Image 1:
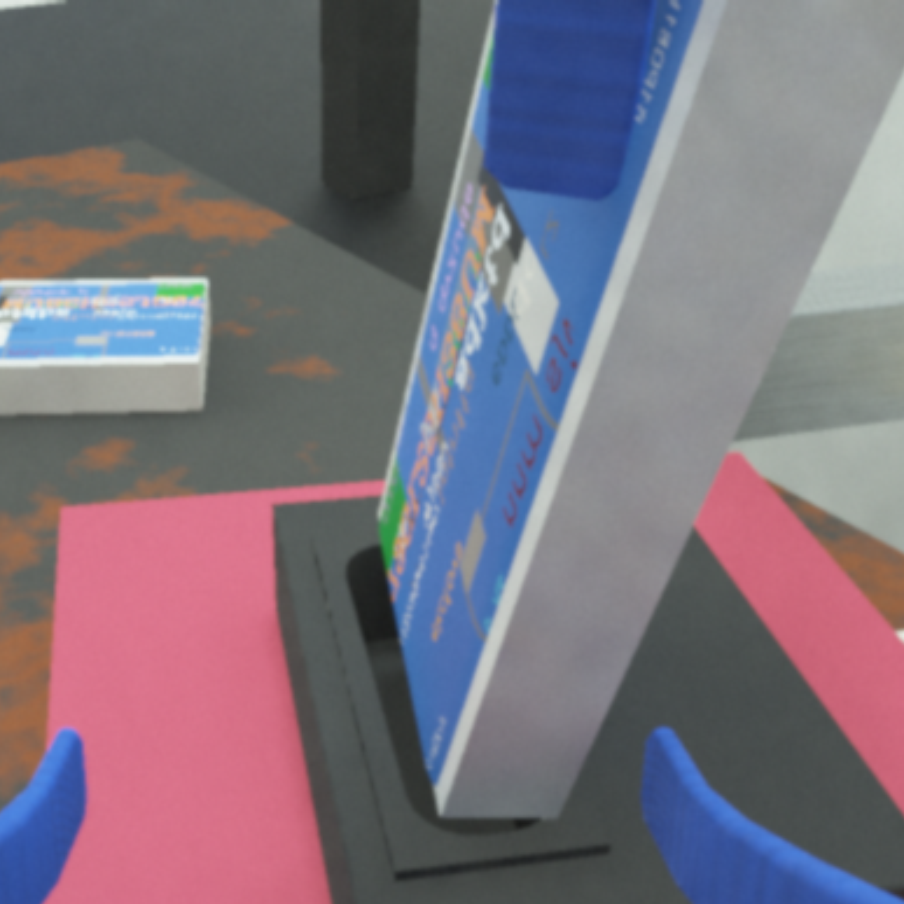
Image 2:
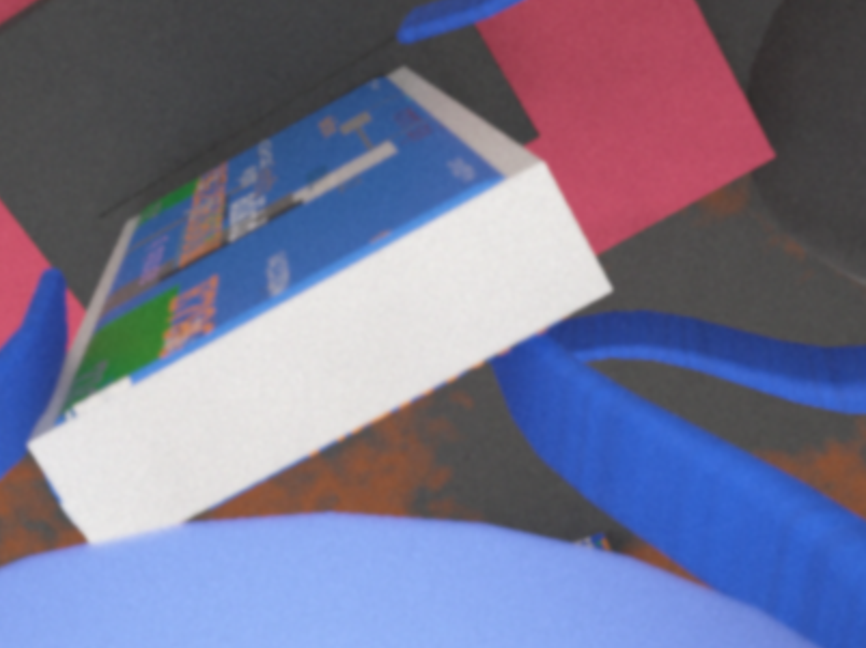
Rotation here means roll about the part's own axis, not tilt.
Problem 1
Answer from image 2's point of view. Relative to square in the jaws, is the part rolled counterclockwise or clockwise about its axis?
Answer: counterclockwise
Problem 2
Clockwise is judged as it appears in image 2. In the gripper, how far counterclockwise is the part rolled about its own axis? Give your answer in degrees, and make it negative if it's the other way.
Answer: +30
